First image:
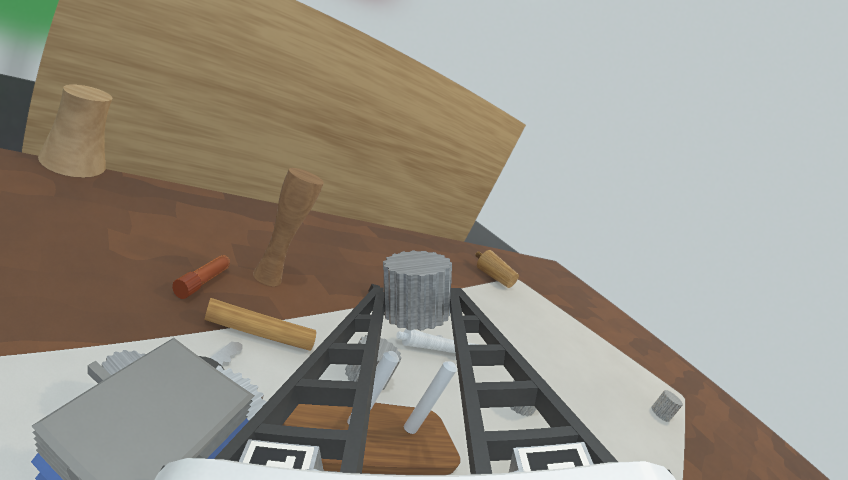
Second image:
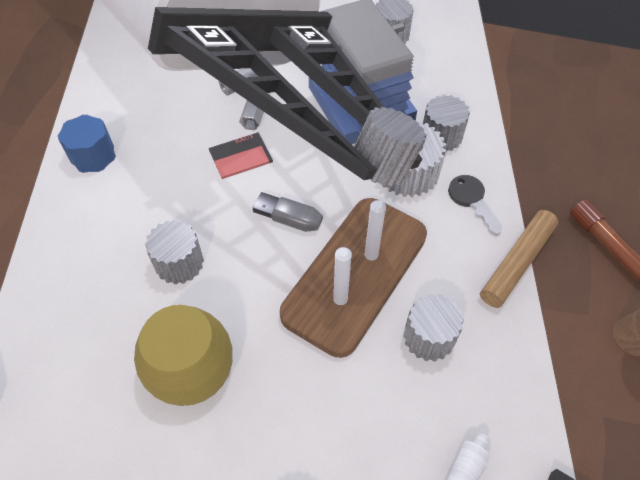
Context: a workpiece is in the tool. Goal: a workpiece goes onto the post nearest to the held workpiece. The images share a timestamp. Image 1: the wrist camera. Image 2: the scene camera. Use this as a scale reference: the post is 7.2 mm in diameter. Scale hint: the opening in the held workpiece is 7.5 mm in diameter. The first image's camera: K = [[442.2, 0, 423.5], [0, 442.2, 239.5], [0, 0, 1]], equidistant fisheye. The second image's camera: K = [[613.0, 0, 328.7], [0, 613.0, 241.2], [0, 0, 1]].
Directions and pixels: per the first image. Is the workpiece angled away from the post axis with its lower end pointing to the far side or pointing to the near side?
Far side
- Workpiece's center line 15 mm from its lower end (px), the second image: [391, 138]
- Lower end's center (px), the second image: [377, 167]
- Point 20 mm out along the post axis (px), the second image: [382, 177]
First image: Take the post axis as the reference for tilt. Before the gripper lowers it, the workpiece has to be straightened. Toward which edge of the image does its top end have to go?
Right
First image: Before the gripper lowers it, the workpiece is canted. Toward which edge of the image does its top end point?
Left
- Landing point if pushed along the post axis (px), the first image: [392, 358]
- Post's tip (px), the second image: [378, 204]
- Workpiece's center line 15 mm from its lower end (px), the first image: [417, 279]
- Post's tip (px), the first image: [392, 353]
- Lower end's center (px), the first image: [417, 314]
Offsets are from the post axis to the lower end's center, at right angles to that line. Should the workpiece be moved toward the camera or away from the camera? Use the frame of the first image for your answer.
away from the camera
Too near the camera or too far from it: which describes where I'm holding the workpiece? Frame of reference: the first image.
Too near the camera.
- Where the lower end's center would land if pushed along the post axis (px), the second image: [373, 199]
